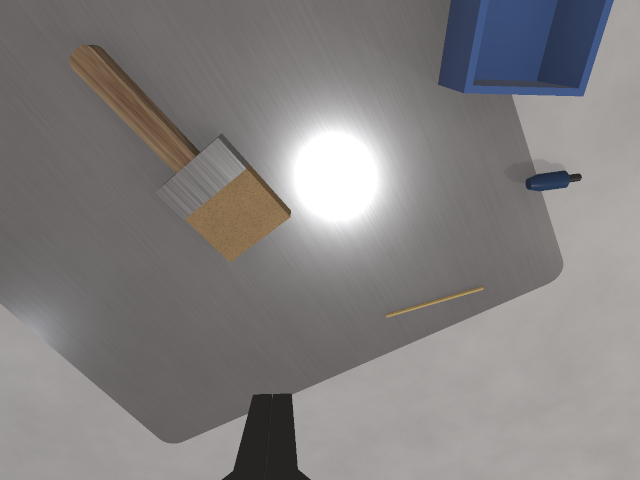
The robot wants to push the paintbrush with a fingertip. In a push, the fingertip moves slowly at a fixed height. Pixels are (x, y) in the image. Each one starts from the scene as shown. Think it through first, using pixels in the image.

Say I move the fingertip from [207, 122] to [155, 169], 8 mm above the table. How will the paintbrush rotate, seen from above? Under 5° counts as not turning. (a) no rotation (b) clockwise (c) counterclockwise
Center of mass: [198, 173]
Looking along the push, its line passes 20 mm right of the center of mass.
Pushing on the right turns it counterclockwise.
Answer: c

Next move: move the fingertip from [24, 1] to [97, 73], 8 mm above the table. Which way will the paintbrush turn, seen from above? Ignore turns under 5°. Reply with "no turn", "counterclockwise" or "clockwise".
Center of mass: [198, 173]
The line of the push goes through the center of mass.
That leaves almost no lever to turn it.
Answer: no turn

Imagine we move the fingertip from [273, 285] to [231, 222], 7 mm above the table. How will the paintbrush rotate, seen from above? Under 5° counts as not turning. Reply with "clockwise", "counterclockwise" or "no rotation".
Center of mass: [198, 173]
The line of the push goes through the center of mass.
That leaves almost no lever to turn it.
Answer: no rotation

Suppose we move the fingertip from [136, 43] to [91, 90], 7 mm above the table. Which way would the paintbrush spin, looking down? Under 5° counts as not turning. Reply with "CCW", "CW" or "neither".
Center of mass: [198, 173]
Looking along the push, its line passes 77 mm right of the center of mass.
Pushing on the right turns it counterclockwise.
Answer: CCW

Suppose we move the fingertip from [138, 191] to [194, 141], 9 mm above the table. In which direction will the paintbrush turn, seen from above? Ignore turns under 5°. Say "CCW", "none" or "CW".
Center of mass: [198, 173]
Looking along the push, its line passes 17 mm left of the center of mass.
Pushing on the left turns it clockwise.
Answer: CW

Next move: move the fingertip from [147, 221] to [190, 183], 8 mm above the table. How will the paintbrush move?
Center of mass: [198, 173]
Looking along the push, its line passes 1 mm right of the center of mass.
That leaves almost no lever to turn it.
Answer: It slides along with almost no turn.
